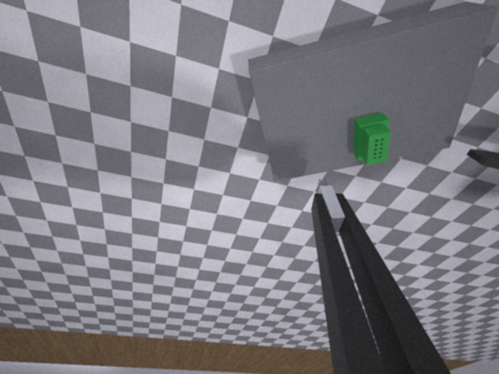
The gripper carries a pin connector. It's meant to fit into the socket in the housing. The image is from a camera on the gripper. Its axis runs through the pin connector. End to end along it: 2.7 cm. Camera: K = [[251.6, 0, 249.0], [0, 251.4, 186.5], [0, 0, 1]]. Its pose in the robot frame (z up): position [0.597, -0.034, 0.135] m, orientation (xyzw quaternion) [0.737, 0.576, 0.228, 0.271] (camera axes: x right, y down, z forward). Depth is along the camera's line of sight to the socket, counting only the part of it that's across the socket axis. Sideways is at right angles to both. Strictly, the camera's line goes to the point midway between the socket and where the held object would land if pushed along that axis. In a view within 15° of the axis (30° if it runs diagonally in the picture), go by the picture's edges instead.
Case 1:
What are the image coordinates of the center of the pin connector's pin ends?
[319, 186]

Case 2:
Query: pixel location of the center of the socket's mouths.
[378, 149]

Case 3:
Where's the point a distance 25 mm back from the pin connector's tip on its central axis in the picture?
[333, 224]

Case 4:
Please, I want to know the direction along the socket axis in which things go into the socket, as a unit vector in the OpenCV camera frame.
[-0.02, -0.66, 0.75]

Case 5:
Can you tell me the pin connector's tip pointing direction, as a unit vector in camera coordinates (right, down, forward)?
[-0.05, -0.69, 0.72]

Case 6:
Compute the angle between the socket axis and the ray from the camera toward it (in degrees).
42.5°

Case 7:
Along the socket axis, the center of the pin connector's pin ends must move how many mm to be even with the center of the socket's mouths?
1.4 mm

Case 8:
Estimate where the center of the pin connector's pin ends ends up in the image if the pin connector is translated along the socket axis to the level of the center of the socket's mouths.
[319, 184]

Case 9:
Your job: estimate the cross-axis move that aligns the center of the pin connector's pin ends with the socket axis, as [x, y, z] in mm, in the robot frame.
[-16.0, 29.1, 0.0]

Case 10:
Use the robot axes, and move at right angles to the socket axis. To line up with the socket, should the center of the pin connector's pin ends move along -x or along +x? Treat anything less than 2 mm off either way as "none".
-x

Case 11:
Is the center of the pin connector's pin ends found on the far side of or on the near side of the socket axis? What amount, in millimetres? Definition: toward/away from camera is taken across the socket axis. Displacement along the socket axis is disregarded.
far side, 4.8 mm

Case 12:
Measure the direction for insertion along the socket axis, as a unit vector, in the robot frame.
[0.00, 0.00, -1.00]

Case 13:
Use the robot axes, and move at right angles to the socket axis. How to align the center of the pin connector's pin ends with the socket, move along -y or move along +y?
+y

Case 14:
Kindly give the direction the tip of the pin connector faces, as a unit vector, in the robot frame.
[-0.05, -0.02, -1.00]

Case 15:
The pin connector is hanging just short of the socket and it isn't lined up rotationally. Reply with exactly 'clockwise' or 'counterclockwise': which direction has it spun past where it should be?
clockwise
